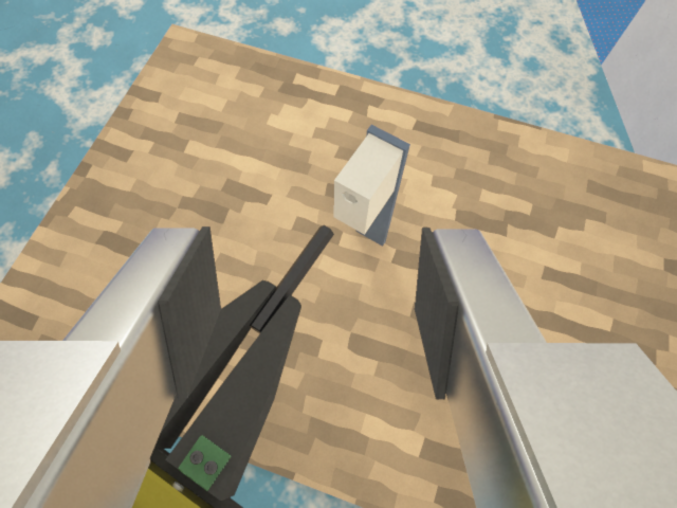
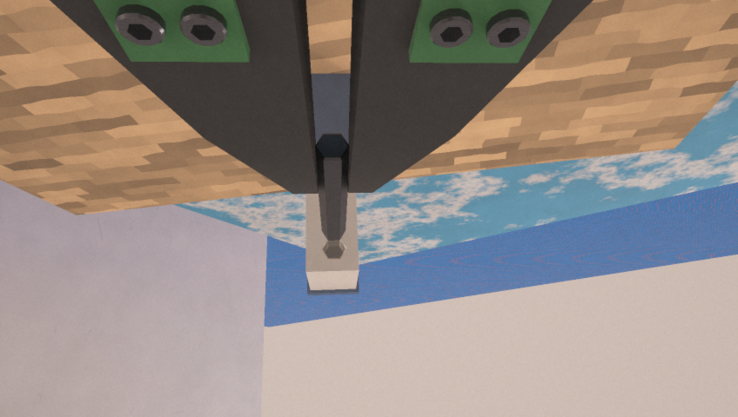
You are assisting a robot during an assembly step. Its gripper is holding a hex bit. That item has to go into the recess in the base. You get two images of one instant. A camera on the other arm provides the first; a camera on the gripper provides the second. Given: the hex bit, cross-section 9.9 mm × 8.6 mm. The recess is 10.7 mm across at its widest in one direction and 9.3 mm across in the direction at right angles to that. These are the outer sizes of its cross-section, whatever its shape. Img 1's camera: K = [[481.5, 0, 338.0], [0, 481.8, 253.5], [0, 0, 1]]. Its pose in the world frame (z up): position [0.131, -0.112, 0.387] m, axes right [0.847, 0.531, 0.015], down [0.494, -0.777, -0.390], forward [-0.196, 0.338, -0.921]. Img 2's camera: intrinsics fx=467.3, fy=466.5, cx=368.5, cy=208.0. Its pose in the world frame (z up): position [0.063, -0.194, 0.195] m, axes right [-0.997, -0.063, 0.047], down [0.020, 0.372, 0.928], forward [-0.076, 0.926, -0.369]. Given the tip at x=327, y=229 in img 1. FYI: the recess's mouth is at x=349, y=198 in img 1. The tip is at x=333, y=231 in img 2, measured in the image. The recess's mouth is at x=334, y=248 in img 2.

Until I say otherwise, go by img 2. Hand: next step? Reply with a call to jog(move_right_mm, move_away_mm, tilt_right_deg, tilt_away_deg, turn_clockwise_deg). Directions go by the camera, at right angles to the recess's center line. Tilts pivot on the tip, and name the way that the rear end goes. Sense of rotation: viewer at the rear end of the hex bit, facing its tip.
jog(0.0, 0.0, 0, 0, 0)
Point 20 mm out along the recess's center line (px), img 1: x=332, y=223
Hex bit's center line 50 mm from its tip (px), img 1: x=279, y=298
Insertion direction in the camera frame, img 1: [0.53, -0.78, 0.34]
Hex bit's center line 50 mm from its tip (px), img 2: x=332, y=179
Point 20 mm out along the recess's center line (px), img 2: x=333, y=234
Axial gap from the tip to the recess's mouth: 25.0 mm
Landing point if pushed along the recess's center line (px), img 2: x=334, y=248
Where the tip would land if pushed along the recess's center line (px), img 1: x=349, y=198
